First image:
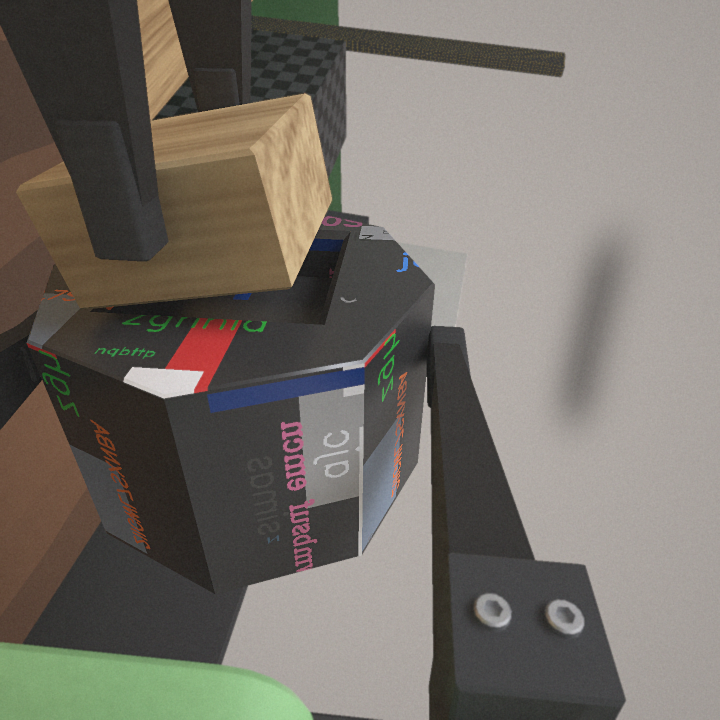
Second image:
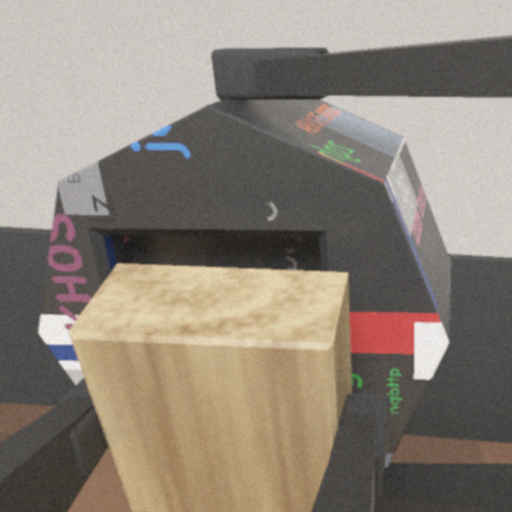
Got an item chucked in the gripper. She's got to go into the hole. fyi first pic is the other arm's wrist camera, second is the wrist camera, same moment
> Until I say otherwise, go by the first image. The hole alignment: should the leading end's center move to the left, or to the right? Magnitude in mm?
Right, 3.8 mm
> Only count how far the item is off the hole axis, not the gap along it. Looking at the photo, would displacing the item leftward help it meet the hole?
No
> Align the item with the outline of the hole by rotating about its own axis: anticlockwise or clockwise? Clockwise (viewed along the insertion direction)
Anticlockwise
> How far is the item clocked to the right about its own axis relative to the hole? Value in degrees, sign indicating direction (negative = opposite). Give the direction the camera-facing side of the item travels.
-2
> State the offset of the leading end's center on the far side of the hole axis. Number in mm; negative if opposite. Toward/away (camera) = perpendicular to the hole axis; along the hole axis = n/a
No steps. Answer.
-7.1
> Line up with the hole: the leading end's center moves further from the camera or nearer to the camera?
Further
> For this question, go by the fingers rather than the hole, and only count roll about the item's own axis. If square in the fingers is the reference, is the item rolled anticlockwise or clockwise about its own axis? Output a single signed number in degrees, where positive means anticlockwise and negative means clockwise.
0
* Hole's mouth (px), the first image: (238, 265)
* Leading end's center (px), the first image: (220, 251)
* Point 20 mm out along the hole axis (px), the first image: (228, 188)
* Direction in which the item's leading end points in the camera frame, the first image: [0.18, 0.80, 0.57]
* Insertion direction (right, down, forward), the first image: [-0.01, 0.81, 0.58]
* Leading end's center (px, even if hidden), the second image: (247, 361)
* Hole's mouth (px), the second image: (222, 342)
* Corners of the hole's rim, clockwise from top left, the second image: (98, 237), (317, 239), (329, 435), (142, 428)
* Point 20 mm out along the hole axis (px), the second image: (195, 380)
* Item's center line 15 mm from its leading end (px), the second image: (232, 402)
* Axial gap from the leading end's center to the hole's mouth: 7.5 mm
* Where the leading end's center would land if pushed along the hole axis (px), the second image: (255, 348)
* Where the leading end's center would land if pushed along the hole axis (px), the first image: (225, 279)
